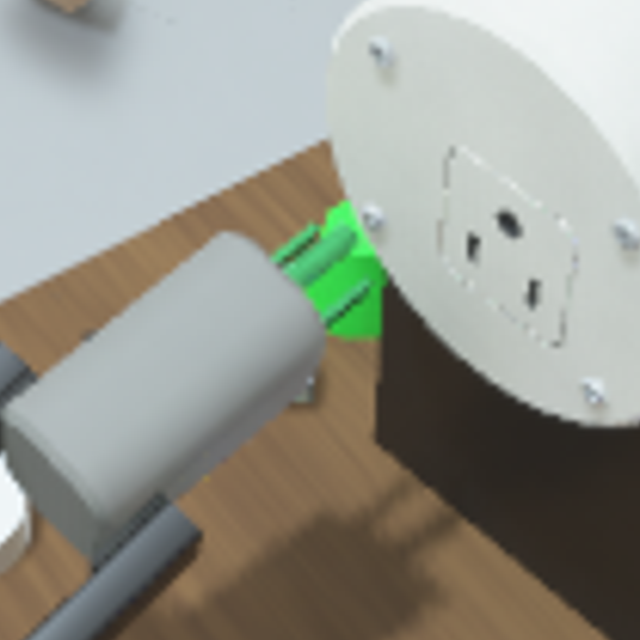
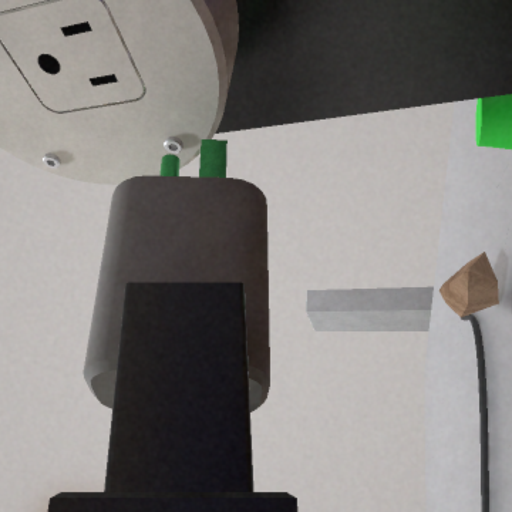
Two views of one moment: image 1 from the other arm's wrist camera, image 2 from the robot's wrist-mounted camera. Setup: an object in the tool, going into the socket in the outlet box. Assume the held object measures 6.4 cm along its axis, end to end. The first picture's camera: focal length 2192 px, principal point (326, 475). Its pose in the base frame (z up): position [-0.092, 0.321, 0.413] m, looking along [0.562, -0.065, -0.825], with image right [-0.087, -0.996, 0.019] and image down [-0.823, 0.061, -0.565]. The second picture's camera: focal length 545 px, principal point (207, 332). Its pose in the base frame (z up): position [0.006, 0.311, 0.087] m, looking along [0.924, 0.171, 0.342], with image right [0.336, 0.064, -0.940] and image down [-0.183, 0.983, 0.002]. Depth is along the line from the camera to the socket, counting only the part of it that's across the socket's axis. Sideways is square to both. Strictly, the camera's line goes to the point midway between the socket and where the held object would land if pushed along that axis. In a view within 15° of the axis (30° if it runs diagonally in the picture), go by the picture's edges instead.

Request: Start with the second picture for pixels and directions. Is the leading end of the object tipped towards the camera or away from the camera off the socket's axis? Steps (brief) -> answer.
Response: Leading end at (194, 160)
30 mm back along its center line: (187, 255)
If it were straight, that would be at (171, 257)
The difference has a component of 5.9 px towards the camera
At about 2.53 px/mm, that's 5.9 / 2.53 = 2.3 mm
Its tail end leans asin(2.3 / 30) = 4° that way, so its leading end points away from the camera
Answer: Away
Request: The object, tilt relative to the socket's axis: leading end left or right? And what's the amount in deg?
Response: Left, 6°
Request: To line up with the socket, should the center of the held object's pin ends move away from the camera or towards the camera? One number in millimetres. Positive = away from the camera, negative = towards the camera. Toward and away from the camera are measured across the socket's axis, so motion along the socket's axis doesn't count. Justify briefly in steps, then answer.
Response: The second picture: leading end at (194, 160), socket at (70, 59)
The first picture: leading end at (345, 247), socket at (505, 249)
Let g be the gap along the axis, d the offset away from the second picture's camera, and s the offset to the right in the second picture
s ≈ 34.3 mm
In the second picture it looks 6.1 mm out along the axis: 0.67 g + 0.73 d - 0.13 s = 6.1
In the first picture it looks 20.6 mm out along the axis: 0.86 g - 0.09 d + 0.51 s = 20.6
Solving: g = 4.7 mm, d = 10.2 mm
Answer: -10.2
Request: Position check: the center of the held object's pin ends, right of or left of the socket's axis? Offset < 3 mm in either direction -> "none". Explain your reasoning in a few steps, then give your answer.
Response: Leading end at (194, 160), socket at (70, 59)
Gap along the axis ≈ 4.8 mm
Pushed straight in, it lands at (197, 146)
Its miss has a component of 146.5 px right
Scale that way ≈ 4.27 px/mm
Offset = 146.5 / 4.27 = 34.3 mm
Answer: Right
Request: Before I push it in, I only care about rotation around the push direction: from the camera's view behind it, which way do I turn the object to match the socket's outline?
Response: Counterclockwise
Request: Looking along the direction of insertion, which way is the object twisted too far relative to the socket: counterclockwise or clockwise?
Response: clockwise
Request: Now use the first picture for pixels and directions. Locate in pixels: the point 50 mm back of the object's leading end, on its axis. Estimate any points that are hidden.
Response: (117, 435)
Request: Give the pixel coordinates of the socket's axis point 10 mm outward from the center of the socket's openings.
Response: (459, 283)
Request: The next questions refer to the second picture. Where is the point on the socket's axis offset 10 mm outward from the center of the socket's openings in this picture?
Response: (58, 89)
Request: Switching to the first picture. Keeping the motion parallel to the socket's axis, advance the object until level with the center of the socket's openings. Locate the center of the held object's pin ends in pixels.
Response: (366, 232)
